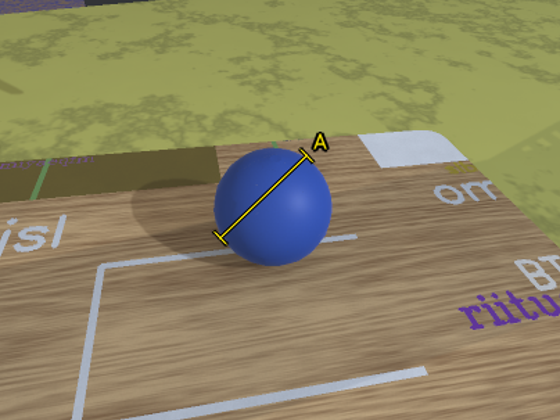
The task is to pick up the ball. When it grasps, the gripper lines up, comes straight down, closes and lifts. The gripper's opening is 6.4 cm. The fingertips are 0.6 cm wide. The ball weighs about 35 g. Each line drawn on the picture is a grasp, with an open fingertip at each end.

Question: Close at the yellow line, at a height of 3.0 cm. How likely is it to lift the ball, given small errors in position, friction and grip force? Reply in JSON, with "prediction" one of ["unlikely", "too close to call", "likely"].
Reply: {"prediction": "likely"}
